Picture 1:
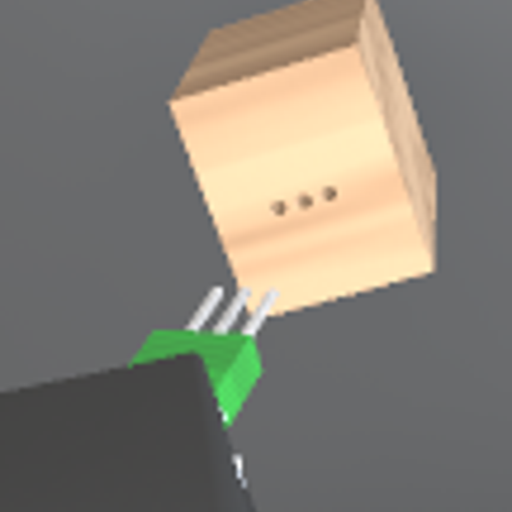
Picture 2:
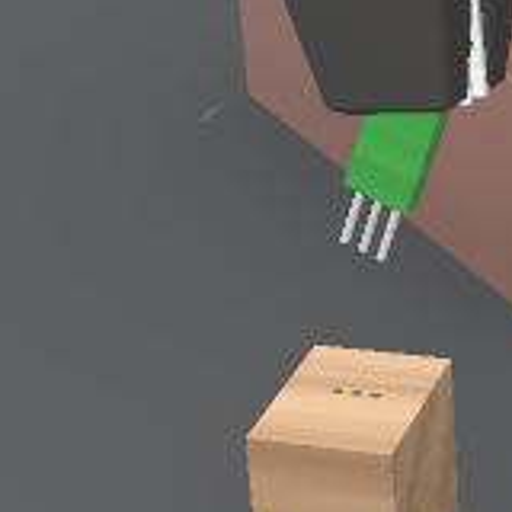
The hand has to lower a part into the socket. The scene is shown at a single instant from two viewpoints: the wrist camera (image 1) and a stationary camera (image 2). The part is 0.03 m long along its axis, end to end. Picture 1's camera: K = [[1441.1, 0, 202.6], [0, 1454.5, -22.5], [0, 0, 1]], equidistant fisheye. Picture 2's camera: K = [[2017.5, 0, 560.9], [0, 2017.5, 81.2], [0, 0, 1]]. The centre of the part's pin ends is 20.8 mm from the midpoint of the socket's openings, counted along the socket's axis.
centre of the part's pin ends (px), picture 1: (245, 291)
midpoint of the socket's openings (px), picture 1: (303, 201)
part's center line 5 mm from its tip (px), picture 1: (221, 329)
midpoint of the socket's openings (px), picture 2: (357, 392)
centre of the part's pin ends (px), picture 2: (362, 250)
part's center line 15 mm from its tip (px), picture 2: (399, 140)
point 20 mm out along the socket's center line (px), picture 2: (347, 249)
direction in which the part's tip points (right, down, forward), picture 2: [-0.32, 0.90, 0.31]
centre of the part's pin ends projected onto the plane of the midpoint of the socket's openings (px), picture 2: (372, 399)
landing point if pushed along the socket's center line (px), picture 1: (274, 196)

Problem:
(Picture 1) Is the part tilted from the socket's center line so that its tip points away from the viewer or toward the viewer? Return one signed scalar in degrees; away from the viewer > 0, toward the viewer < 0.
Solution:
-17

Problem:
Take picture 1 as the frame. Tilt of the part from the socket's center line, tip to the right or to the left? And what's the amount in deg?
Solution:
right, 12°

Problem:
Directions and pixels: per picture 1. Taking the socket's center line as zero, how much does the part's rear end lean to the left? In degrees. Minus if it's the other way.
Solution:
12
